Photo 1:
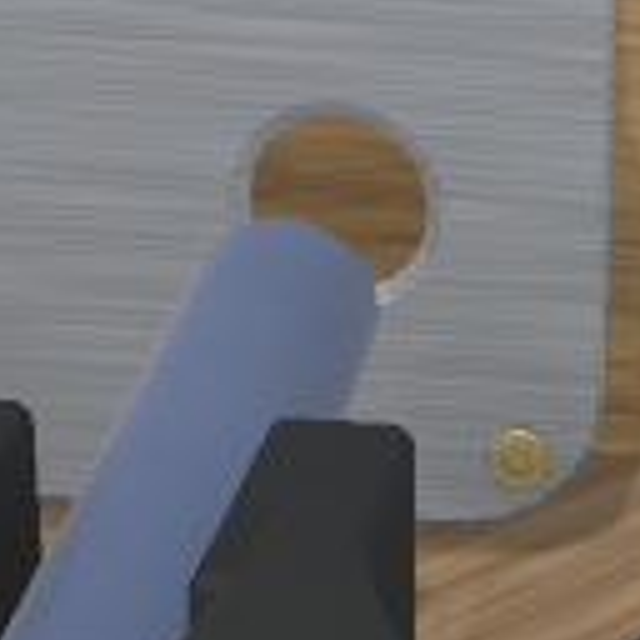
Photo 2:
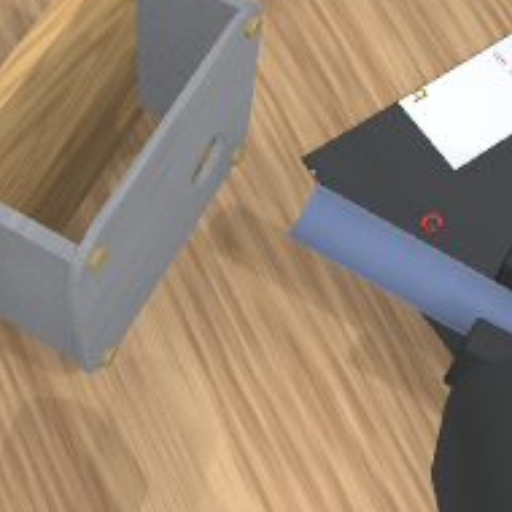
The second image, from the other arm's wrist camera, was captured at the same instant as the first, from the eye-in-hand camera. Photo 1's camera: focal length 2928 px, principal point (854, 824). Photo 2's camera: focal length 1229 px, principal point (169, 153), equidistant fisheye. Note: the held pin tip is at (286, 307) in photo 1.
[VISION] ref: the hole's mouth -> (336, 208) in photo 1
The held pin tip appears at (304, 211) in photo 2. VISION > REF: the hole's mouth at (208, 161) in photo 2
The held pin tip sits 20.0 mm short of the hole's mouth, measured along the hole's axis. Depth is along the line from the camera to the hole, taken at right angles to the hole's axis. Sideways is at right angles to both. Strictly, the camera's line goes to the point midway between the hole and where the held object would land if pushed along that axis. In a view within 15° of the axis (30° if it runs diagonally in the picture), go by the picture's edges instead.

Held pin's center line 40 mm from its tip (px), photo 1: (145, 624)
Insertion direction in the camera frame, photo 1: [0.00, -0.48, 0.88]
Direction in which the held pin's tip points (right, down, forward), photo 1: [0.00, -0.53, 0.85]
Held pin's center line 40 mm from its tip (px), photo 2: (496, 318)
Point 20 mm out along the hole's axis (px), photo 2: (304, 211)
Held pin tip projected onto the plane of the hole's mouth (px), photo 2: (208, 161)
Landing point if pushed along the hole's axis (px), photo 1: (337, 208)
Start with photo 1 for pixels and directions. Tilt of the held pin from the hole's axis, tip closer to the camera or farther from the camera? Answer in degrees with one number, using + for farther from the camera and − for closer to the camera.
-3
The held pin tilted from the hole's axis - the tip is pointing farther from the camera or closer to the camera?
Closer
